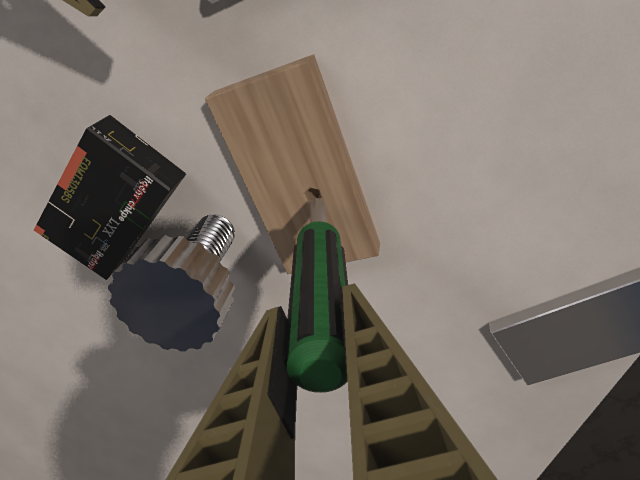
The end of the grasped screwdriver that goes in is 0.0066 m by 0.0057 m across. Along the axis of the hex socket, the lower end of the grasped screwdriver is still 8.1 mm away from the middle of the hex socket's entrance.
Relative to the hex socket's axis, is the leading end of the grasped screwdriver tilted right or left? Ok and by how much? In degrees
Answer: 8° left

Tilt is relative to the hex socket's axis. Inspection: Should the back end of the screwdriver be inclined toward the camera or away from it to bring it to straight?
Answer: The back end should be inclined 10° away from the camera.

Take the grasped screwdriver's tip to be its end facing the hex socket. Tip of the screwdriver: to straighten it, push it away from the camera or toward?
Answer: Toward

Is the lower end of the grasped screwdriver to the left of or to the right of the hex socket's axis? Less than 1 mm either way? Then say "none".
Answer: Right

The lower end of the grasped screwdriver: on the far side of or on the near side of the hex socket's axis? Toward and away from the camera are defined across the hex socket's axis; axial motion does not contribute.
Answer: Near side

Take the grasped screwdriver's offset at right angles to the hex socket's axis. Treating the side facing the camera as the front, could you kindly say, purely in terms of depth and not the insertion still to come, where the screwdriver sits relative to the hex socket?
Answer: In front of it

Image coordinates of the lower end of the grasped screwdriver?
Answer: [318, 204]

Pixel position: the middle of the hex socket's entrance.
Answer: [312, 196]

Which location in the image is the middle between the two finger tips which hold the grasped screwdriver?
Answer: [318, 316]

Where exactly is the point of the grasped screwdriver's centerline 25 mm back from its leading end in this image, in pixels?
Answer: [318, 228]

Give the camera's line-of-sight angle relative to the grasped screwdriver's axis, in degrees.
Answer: 22

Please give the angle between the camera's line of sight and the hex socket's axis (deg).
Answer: 29

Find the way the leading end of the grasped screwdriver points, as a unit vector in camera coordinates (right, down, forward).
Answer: [0.01, -0.44, 0.90]

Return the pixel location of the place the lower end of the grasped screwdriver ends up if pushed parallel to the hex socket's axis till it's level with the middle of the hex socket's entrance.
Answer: [321, 195]
